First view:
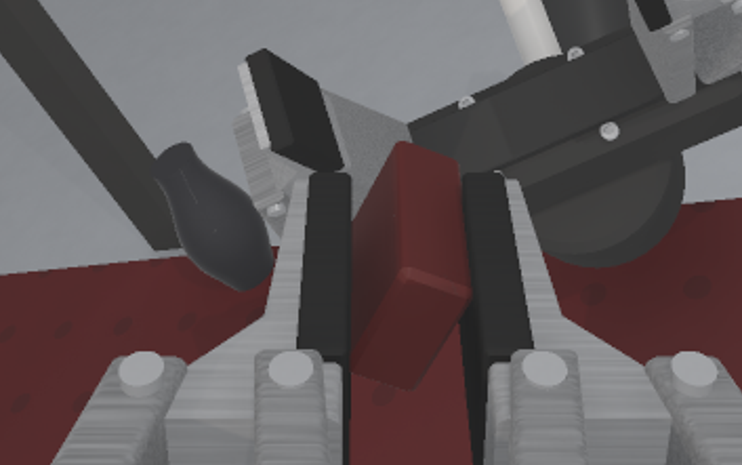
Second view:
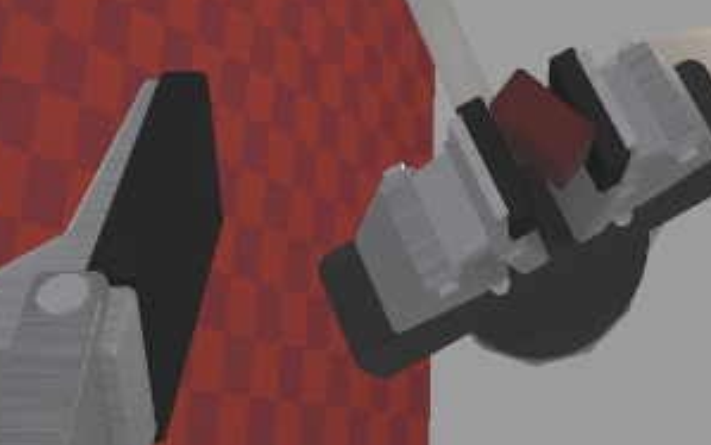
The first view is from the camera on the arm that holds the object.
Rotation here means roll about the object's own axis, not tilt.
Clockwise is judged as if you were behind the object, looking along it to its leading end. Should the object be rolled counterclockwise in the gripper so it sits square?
yes
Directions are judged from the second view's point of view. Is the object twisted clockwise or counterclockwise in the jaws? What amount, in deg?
24° counterclockwise
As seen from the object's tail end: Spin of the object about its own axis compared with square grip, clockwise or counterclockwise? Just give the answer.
clockwise
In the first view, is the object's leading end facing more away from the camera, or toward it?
away
